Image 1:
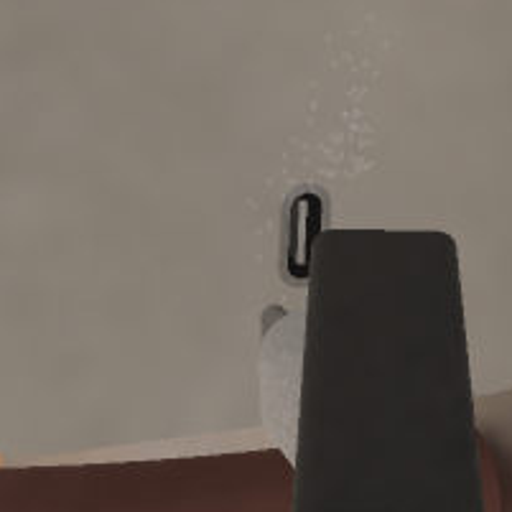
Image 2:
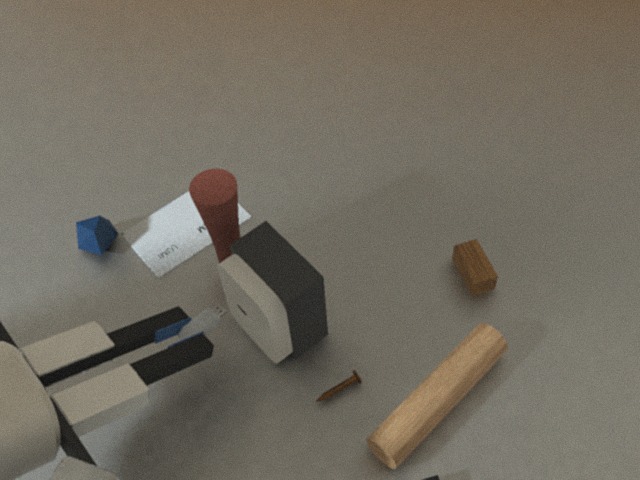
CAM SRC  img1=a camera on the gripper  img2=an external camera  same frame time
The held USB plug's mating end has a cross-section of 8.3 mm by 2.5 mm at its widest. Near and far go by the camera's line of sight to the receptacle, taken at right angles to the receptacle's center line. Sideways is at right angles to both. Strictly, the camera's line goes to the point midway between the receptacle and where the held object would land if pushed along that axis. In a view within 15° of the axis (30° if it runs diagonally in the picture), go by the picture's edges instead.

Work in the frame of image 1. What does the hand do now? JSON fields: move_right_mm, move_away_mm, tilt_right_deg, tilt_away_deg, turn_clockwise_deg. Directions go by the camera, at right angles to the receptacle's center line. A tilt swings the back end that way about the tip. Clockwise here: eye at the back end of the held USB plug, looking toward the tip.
{"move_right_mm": 8.7, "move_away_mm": -1.4, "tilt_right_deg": -3, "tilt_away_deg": 2, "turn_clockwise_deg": 4}

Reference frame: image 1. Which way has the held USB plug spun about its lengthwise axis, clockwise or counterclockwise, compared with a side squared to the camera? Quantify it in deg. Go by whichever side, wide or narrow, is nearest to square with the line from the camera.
clockwise, 33°

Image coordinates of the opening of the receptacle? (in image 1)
(304, 236)

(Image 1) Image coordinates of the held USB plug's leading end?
(273, 344)

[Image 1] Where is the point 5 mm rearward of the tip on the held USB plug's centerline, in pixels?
(292, 366)

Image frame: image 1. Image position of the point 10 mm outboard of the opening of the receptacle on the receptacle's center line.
(340, 279)

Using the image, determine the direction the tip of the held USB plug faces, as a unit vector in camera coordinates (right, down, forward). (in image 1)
[-0.40, -0.48, 0.78]

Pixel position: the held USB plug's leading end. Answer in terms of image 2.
(223, 307)

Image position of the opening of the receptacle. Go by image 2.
(242, 310)

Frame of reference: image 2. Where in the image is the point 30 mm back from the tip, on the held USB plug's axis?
(187, 336)

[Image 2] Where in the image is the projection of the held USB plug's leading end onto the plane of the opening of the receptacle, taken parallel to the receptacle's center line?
(235, 299)

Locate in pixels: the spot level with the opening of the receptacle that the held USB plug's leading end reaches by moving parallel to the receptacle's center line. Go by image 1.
(242, 299)
